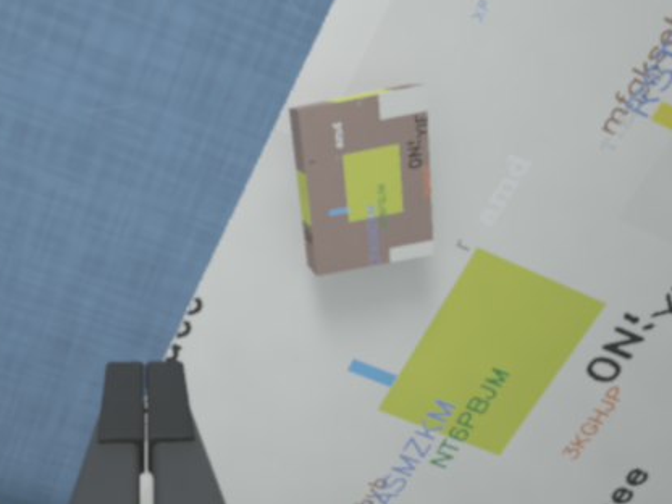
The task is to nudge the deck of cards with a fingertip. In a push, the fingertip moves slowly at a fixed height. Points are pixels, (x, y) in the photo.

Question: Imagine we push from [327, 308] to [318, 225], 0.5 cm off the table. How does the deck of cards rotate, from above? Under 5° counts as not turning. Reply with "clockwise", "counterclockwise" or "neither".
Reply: clockwise
